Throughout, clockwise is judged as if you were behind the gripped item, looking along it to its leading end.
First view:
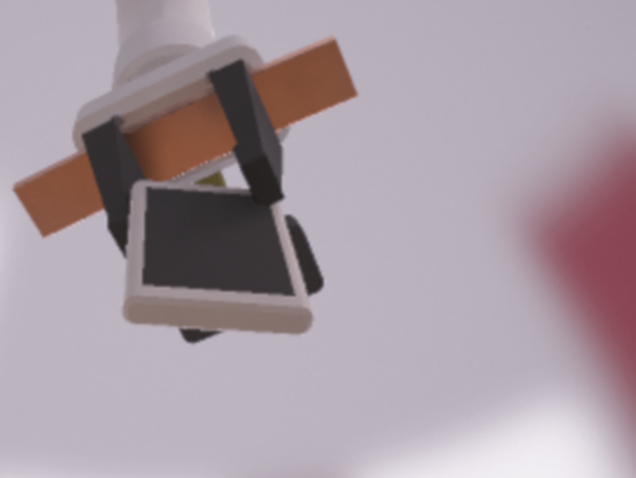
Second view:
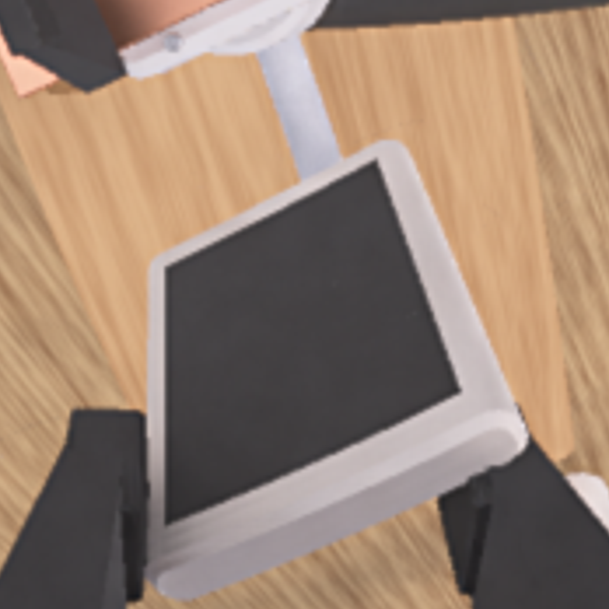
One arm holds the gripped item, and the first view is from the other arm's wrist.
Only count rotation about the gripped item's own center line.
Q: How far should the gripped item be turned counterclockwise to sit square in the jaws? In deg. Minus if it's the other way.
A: -31
